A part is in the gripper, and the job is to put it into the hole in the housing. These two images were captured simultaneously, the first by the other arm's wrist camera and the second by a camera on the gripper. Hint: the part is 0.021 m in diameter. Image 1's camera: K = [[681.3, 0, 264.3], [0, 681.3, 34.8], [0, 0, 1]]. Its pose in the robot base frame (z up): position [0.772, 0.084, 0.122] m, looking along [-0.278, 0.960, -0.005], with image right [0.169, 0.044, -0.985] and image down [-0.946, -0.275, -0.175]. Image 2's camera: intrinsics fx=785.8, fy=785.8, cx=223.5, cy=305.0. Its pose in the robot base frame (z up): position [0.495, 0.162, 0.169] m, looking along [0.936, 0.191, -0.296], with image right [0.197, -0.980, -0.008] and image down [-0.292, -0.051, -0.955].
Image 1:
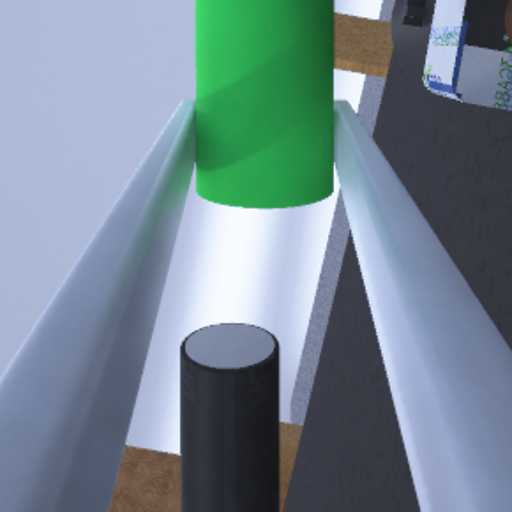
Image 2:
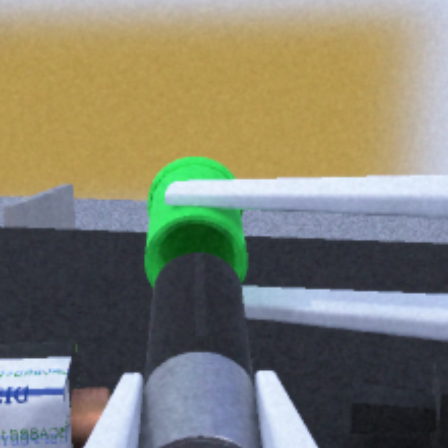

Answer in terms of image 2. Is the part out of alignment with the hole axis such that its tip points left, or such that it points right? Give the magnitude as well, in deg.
0°
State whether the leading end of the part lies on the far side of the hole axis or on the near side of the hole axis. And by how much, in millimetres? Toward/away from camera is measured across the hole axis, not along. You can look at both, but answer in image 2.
7.4 mm to the near side
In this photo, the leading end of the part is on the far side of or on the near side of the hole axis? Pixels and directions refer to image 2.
near side
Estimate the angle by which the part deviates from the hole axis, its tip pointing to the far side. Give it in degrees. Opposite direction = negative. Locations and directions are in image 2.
0
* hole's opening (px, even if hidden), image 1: (264, 188)
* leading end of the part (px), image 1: (229, 344)
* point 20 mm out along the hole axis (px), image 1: (264, 281)
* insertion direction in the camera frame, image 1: [0.00, -1.00, -0.05]
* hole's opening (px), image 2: (196, 263)
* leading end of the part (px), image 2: (197, 292)
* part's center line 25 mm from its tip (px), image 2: (198, 345)
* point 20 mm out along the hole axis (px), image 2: (196, 295)
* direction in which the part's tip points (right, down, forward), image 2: [-0.04, -0.46, 0.89]
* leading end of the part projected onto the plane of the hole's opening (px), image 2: (196, 238)
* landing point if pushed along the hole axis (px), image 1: (229, 188)
